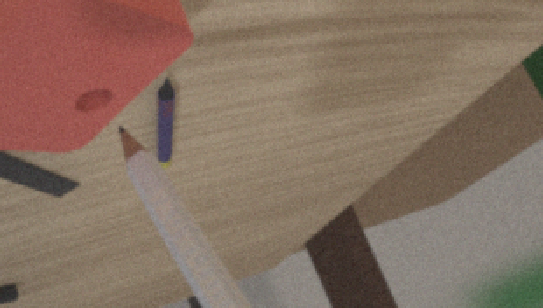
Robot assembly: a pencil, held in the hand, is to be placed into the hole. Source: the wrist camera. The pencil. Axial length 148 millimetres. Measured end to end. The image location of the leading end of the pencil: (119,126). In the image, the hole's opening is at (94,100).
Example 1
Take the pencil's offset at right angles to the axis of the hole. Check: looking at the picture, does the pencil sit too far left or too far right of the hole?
Too far right

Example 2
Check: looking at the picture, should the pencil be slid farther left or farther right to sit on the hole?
Farther left

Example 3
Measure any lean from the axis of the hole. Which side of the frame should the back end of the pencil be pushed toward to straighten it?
Left

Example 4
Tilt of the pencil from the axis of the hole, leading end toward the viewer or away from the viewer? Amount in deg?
Away, 24°

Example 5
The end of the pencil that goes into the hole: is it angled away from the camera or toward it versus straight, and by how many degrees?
Away from the camera, 24°

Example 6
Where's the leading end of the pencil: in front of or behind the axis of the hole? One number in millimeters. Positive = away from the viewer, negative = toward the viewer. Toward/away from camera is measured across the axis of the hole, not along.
8.5

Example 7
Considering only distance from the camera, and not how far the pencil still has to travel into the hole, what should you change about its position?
Move it closer to the camera

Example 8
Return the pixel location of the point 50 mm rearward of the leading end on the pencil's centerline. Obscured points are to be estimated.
(176,226)

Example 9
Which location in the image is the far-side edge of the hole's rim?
(97,110)

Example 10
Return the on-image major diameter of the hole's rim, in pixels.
40 px

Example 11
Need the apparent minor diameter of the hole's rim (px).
21 px

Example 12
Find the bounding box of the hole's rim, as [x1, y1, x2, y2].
[74, 88, 113, 112]

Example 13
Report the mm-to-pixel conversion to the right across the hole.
3.0

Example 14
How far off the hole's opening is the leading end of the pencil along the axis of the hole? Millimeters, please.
7.8 mm

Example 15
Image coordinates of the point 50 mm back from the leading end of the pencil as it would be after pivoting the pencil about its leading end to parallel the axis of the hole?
(166,264)

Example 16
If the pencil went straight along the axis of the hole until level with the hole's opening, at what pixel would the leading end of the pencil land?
(114,107)
